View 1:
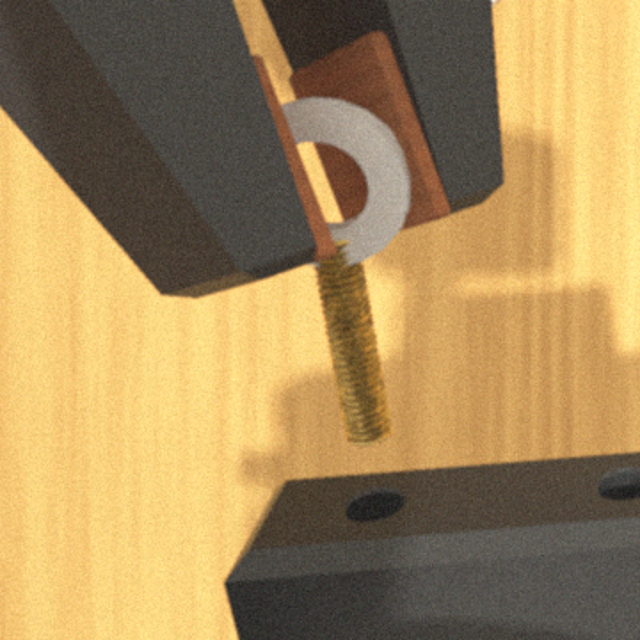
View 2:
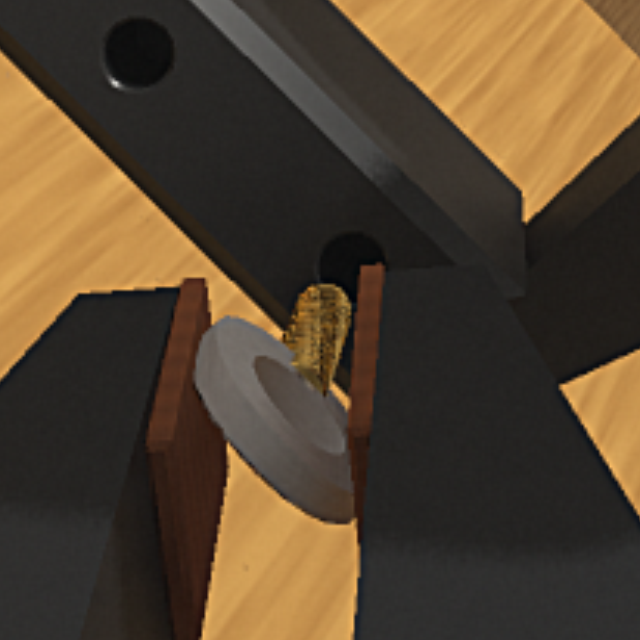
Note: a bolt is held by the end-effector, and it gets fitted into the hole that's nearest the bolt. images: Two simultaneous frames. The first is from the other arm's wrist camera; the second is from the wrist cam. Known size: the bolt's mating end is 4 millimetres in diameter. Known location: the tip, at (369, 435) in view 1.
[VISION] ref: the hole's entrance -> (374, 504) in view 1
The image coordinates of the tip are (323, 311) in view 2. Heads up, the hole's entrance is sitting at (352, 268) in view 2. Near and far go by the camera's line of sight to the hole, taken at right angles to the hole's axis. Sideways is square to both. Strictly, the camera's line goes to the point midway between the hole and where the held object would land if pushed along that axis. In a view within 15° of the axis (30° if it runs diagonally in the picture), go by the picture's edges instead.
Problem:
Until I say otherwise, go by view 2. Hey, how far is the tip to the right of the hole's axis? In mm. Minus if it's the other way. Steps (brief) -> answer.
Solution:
Tip at (323, 311), hole at (352, 268)
Gap along the axis ≈ 5.6 mm
Pushed straight in, it lands at (330, 290)
Its miss has a component of 21.4 px to the left
Scale that way ≈ 13.82 px/mm
Offset = 21.4 / 13.82 = 1.5 mm
=> -1.5
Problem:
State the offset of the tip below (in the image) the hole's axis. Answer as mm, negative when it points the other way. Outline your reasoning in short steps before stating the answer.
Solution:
Tip at (323, 311), hole at (352, 268)
Gap along the axis ≈ 5.6 mm
Pushed straight in, it lands at (330, 290)
Its miss has a component of 21.4 px toward the bottom of the picture
Scale that way ≈ 13.98 px/mm
Offset = 21.4 / 13.98 = 1.5 mm
=> 1.5
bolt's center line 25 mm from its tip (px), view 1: (319, 159)
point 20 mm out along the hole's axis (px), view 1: (333, 293)
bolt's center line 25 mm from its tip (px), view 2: (280, 430)
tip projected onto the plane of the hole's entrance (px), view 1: (379, 490)
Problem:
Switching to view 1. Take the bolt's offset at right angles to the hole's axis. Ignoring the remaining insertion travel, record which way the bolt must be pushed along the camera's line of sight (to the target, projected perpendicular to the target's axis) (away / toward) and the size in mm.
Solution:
Toward, 2.1 mm
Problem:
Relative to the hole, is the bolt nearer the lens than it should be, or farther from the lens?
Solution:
Farther
